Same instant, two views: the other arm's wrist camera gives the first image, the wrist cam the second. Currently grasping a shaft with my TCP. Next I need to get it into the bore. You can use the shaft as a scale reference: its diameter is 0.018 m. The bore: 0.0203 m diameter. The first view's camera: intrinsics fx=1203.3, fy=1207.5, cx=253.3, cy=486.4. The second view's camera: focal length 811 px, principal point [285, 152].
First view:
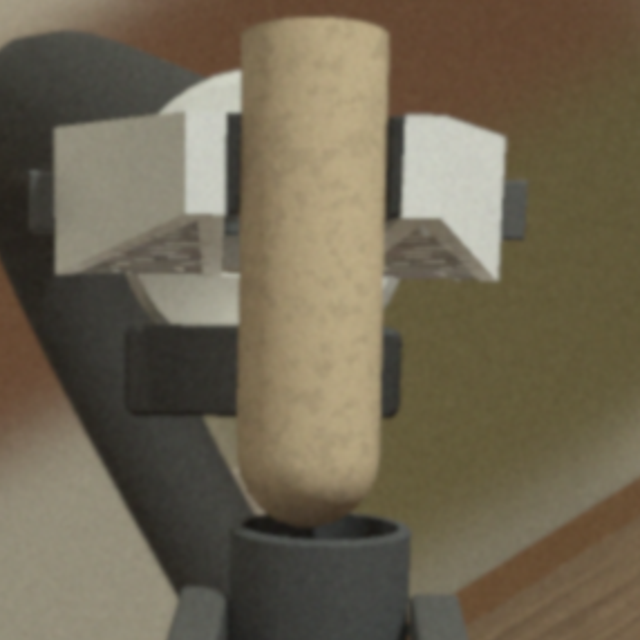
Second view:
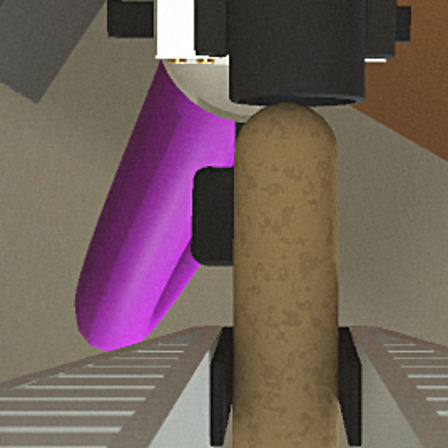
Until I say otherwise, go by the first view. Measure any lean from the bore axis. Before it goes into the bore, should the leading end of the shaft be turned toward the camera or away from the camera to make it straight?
away
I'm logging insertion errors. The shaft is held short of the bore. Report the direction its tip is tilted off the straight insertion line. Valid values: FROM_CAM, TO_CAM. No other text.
TO_CAM
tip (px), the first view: [306, 525]
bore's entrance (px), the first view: [320, 525]
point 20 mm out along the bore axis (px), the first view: [323, 369]
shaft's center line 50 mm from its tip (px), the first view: [313, 122]
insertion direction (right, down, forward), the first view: [-0.01, 0.99, 0.14]
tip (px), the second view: [286, 103]
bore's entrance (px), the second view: [297, 101]
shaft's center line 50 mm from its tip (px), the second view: [285, 398]
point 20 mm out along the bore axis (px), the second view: [297, 218]
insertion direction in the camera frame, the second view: [0.00, -1.00, 0.02]
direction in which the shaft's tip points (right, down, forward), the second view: [0.00, -1.00, 0.06]
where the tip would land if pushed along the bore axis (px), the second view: [286, 102]
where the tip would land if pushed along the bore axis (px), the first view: [306, 526]
